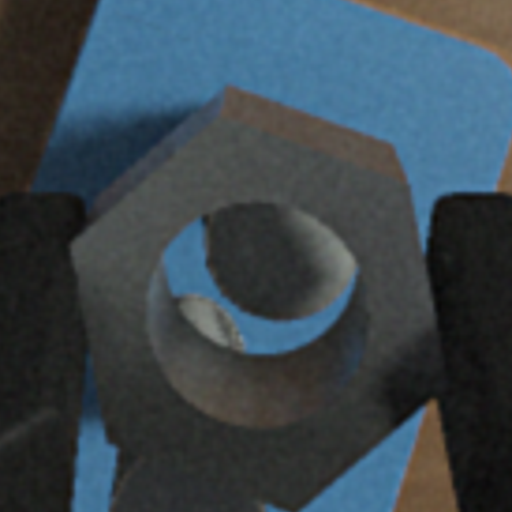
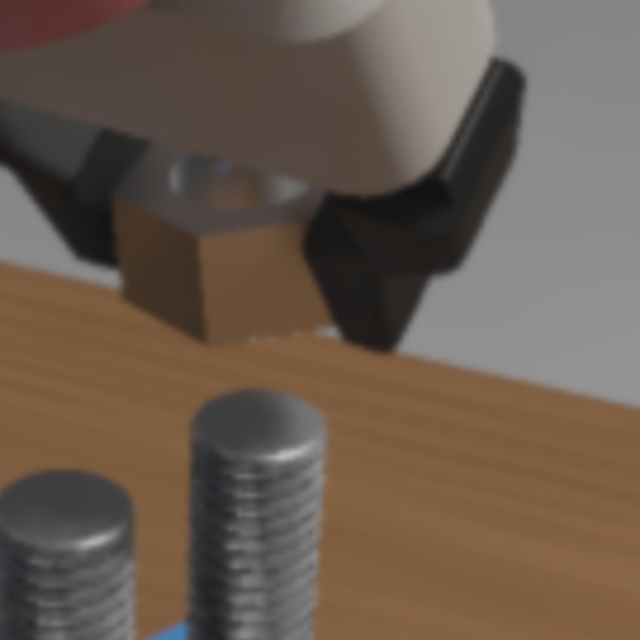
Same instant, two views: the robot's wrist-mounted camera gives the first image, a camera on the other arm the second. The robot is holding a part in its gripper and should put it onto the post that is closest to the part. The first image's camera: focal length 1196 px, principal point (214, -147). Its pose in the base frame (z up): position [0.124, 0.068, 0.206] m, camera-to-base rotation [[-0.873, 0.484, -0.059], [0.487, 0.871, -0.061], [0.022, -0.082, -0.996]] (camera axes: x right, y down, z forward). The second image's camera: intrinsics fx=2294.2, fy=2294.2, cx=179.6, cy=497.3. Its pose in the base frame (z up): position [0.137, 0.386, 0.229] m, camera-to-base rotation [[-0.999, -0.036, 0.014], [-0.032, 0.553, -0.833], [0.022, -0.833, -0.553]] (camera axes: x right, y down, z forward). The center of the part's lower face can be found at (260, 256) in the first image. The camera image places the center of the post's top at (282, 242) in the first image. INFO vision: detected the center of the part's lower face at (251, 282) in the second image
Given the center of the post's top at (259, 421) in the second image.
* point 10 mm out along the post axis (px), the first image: (289, 263)
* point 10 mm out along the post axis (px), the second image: (261, 361)
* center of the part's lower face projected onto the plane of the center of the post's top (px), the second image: (246, 403)
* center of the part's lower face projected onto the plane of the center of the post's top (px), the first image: (250, 215)
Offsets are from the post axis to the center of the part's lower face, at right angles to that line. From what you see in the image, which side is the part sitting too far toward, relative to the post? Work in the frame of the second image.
The left
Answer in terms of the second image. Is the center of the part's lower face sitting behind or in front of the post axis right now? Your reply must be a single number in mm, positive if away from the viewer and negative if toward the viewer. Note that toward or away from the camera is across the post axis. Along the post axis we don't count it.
4.7
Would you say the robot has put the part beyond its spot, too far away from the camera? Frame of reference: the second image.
Yes
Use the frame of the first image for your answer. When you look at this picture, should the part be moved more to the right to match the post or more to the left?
right
